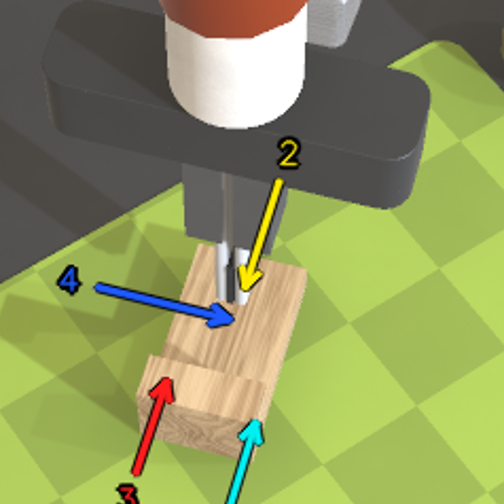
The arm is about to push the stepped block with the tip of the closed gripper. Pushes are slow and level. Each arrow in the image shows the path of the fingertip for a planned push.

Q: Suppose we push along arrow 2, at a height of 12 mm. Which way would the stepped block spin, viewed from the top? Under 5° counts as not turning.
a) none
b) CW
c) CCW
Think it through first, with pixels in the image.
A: The push goes from (279, 181) to (245, 287).
In the image, it goes mostly down.
The center of mass is at (219, 363).
The push's line passes through the center of mass.
Pushing down, through the center of mass, slides it with almost no turn.
Answer: a
